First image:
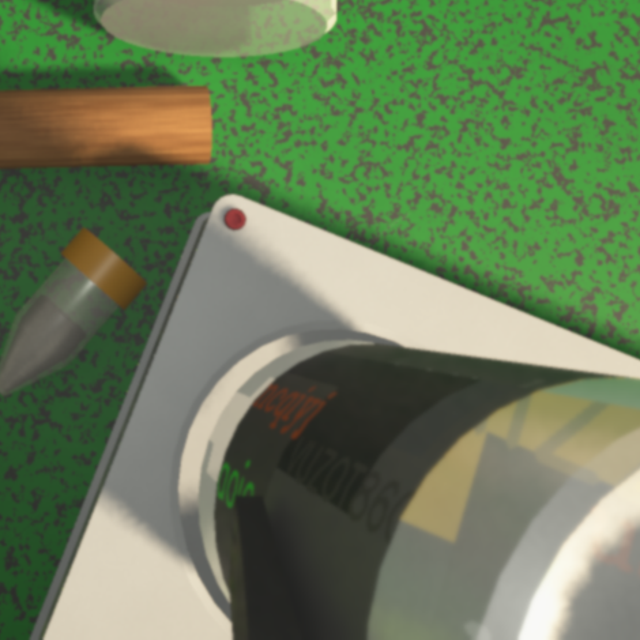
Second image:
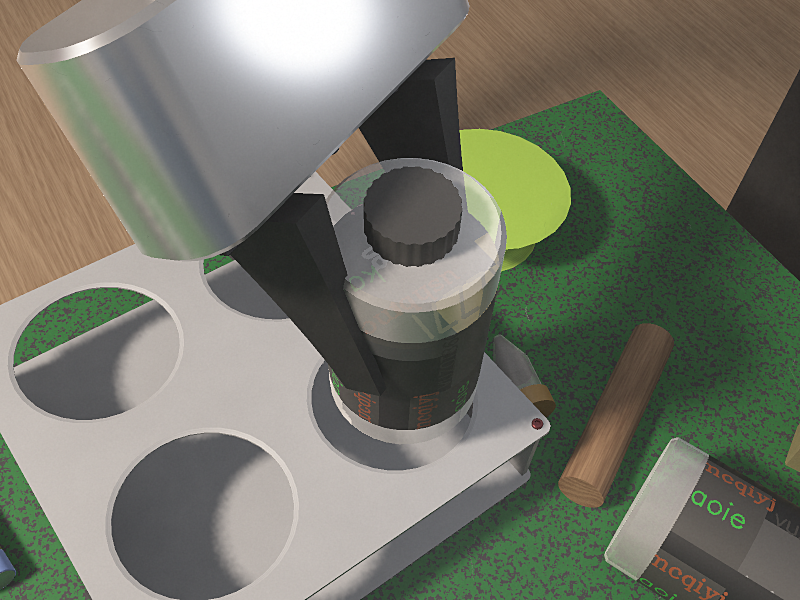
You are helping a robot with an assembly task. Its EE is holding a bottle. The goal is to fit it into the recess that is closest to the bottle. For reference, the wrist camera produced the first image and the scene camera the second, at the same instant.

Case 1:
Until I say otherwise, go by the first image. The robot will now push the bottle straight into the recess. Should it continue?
Not yet. Swing the bottle's back end 6° left, pivoting on its leading end. Then push it straight in.
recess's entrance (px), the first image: [342, 497]
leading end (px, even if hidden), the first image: [348, 498]
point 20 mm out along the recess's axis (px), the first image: [369, 521]
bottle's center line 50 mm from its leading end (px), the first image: [477, 577]
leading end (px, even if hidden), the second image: [403, 377]
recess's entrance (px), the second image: [392, 395]
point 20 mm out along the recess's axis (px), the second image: [395, 370]
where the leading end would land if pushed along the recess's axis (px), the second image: [401, 395]
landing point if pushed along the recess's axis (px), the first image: [331, 483]
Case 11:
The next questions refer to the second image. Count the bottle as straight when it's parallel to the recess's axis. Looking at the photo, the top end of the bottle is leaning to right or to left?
left
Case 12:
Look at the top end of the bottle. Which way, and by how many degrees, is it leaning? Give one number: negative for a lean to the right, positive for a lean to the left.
+2°
